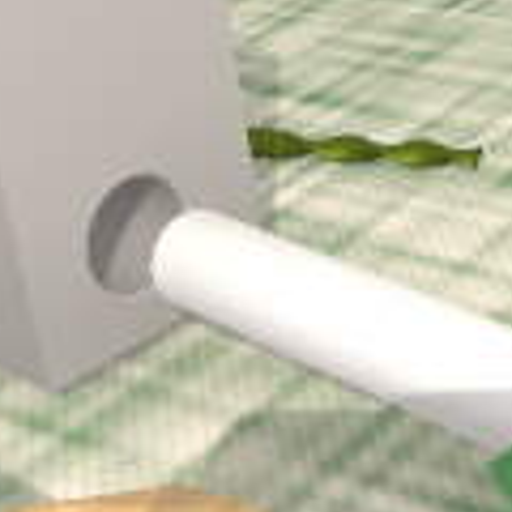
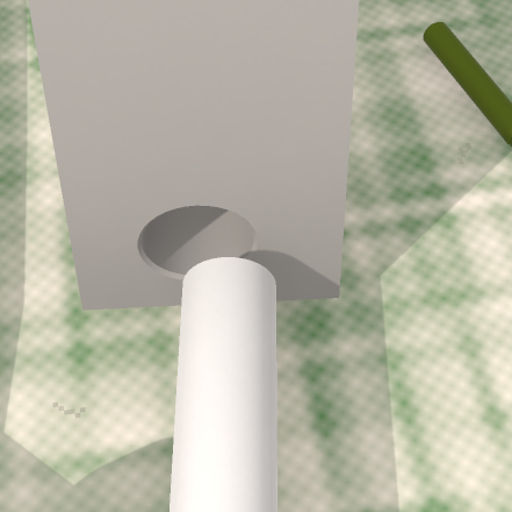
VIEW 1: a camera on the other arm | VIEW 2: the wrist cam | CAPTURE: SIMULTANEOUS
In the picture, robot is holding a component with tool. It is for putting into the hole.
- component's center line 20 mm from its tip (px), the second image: (225, 416)
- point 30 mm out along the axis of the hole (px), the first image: (312, 299)
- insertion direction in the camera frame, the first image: [-0.80, -0.24, 0.55]
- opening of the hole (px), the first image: (139, 236)
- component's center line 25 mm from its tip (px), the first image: (328, 314)
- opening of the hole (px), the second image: (198, 244)
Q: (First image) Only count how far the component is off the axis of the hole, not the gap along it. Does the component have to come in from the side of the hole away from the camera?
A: Yes
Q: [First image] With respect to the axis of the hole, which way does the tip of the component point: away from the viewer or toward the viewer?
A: away
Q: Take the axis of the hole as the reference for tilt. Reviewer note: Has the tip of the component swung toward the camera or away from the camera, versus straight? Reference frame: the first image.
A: The tip has swung 3° away from the camera.
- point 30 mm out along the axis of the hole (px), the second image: (202, 441)
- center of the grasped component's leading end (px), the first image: (193, 257)
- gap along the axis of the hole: 4.6 mm
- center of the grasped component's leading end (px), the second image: (229, 286)
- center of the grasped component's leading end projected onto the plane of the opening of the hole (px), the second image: (228, 259)
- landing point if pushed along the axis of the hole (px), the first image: (168, 248)
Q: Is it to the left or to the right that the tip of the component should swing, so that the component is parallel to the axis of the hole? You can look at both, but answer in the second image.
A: left
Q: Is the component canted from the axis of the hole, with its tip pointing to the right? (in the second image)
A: yes
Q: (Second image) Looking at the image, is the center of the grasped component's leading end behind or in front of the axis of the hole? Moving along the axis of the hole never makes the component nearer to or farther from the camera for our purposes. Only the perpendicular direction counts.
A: behind
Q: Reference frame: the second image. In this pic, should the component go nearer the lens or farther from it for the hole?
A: Nearer
